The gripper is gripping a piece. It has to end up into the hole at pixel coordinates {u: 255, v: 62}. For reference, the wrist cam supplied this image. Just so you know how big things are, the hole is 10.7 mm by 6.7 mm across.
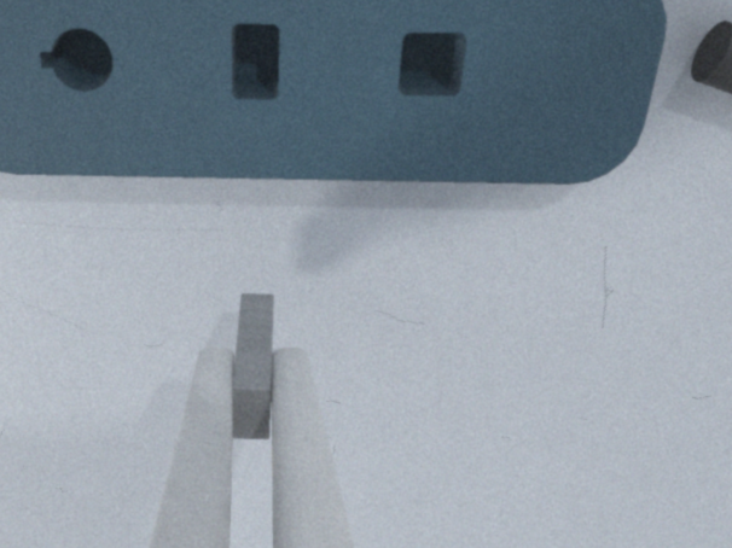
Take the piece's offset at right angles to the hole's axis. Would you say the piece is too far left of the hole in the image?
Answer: No
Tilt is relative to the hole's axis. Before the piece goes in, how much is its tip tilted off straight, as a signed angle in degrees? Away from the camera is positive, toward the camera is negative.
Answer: -1.9°
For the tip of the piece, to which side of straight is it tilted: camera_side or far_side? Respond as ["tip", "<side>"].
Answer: ["tip", "camera_side"]
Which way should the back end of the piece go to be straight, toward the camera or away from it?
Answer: Toward the camera, by 1.9°.
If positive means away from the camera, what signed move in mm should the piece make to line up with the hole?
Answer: -41.6 mm
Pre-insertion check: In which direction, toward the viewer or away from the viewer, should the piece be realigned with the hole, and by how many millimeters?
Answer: Toward the viewer, 41.6 mm
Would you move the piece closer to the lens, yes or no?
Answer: Yes
